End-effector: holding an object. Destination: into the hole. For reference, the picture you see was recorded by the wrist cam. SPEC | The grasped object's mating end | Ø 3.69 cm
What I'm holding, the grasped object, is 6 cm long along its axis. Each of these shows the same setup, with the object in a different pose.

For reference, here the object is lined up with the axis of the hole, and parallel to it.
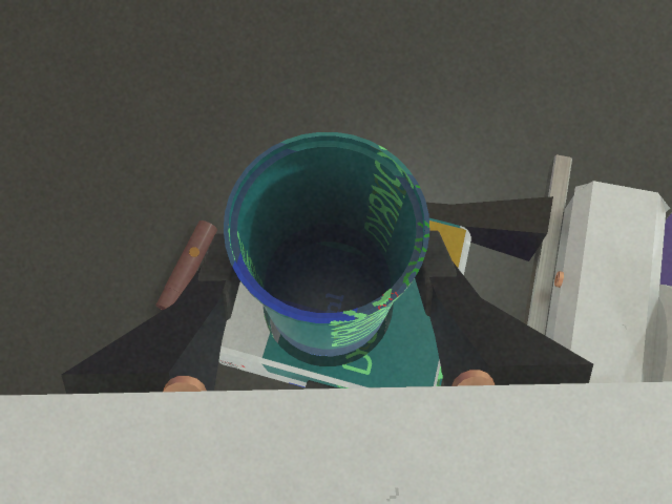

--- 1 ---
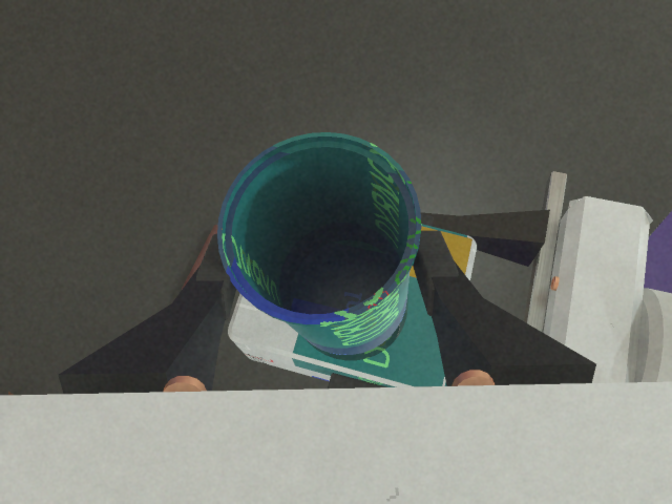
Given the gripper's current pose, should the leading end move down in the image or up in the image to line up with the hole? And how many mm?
up, 4.7 mm

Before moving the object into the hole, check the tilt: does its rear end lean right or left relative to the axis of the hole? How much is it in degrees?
left, 7°

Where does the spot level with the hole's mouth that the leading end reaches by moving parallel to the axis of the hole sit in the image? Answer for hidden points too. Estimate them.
[344, 315]

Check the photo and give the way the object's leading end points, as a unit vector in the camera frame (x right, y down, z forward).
[0.12, 0.32, 0.94]

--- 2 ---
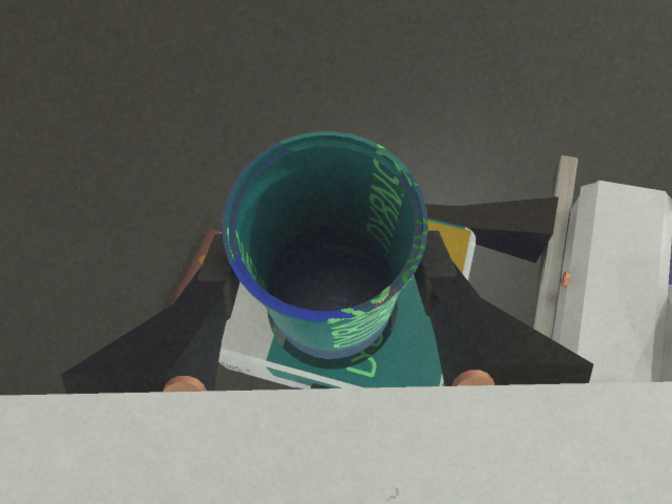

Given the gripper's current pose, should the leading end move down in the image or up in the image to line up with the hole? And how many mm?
0.0 mm

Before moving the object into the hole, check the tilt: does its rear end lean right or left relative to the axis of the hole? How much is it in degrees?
0°

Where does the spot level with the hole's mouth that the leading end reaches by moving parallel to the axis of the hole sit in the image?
[332, 303]

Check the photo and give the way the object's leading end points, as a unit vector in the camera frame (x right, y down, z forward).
[0.02, 0.34, 0.94]

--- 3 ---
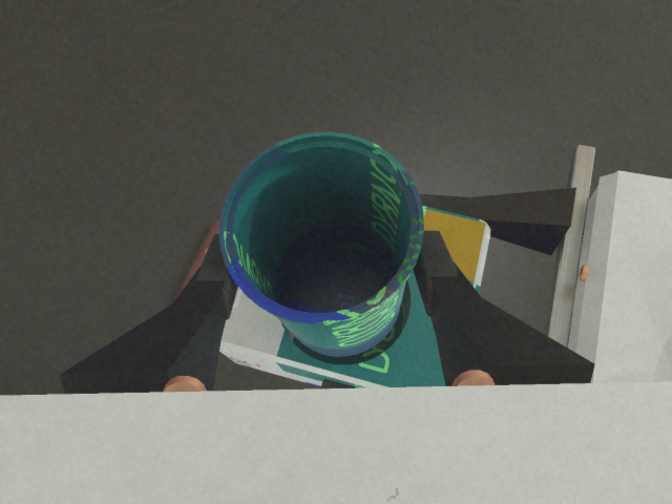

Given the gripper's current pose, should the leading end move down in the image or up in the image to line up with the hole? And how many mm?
down, 0.1 mm

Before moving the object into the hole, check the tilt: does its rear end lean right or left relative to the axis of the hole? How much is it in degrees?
left, 3°

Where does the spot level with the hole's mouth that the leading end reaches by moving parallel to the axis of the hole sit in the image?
[340, 297]

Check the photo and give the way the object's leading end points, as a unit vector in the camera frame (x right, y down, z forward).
[0.08, 0.33, 0.94]

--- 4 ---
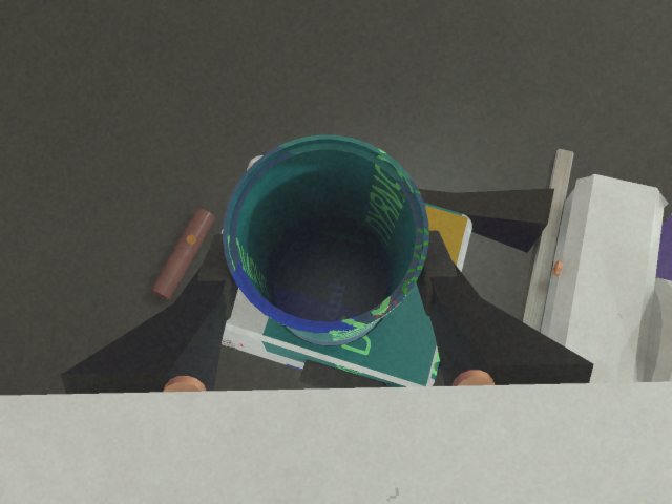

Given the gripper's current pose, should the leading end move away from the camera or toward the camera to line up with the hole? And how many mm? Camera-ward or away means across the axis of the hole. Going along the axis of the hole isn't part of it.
away, 3.0 mm

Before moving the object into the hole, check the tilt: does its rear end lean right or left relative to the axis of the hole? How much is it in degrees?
left, 2°

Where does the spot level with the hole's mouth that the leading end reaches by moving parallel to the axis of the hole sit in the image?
[329, 290]

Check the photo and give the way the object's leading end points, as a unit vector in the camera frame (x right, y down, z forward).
[0.01, 0.25, 0.97]
